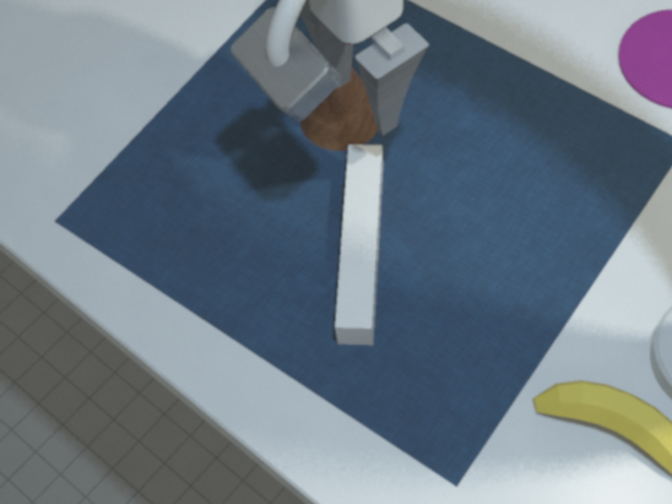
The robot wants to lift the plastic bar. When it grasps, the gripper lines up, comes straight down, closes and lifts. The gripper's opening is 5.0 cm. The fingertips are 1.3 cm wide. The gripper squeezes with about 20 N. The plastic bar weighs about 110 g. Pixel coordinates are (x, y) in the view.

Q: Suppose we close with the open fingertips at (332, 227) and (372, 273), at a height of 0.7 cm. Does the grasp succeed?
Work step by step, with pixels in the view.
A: Way in: a finger hits the plastic bar at (368, 267).
Answer: No
